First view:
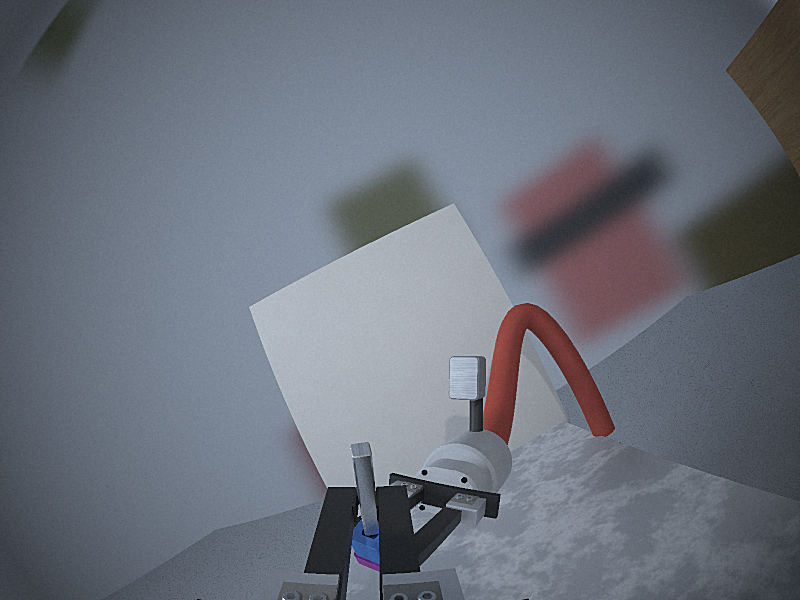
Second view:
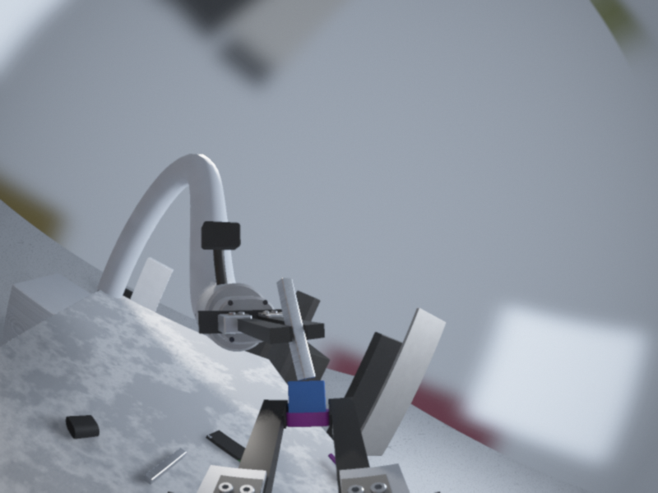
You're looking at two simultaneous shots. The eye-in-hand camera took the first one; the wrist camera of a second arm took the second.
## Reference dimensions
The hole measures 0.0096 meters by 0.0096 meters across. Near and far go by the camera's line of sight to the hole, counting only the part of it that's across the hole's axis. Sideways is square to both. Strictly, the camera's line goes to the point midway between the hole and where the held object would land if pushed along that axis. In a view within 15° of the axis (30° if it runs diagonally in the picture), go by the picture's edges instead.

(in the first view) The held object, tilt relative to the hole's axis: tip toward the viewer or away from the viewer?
Away
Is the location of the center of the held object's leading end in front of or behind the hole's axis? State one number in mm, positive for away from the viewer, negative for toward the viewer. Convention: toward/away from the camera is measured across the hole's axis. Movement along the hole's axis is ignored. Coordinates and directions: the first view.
0
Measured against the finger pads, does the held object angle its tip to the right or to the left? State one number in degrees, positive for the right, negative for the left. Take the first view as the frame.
0
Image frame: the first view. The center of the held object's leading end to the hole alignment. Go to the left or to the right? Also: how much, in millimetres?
0 mm
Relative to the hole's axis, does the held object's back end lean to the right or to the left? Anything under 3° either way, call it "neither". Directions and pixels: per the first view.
Right
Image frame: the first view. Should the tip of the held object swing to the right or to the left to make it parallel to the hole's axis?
Right
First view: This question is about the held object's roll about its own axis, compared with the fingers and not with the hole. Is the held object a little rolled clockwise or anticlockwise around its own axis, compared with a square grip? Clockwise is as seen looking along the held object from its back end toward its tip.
Anticlockwise
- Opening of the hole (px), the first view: [372, 530]
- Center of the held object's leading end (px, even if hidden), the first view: [371, 529]
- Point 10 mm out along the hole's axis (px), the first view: [367, 520]
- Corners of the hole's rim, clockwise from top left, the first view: [369, 522], [383, 527], [374, 539], [360, 533]
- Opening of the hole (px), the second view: [306, 381]
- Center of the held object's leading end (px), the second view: [306, 379]
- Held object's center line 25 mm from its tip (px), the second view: [297, 340]
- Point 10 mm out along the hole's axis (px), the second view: [306, 365]
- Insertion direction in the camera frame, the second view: [0.06, 0.88, -0.47]
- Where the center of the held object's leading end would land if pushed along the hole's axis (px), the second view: [306, 381]
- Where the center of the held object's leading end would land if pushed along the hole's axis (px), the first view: [372, 530]
